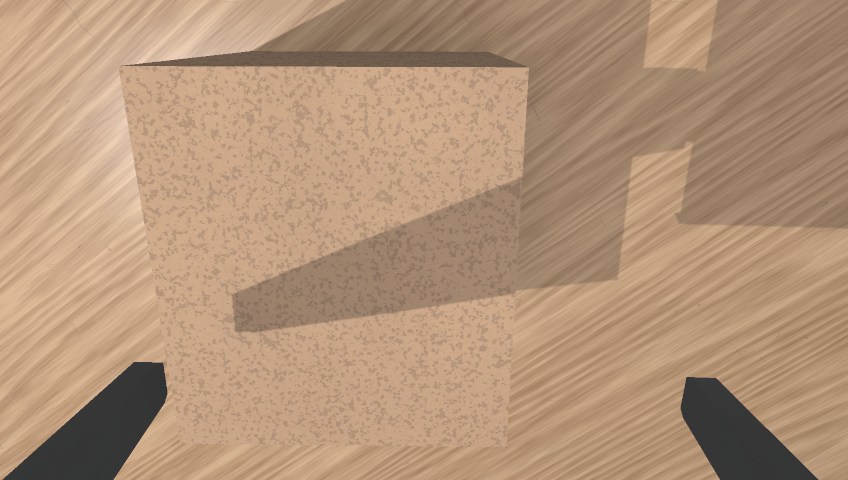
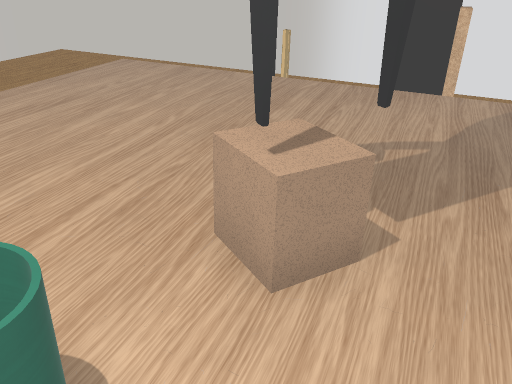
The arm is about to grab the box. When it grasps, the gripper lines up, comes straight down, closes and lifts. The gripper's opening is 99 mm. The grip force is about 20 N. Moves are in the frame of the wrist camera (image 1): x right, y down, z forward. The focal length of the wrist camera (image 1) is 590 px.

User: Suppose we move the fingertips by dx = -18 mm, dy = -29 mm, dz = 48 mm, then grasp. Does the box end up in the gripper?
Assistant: Yes
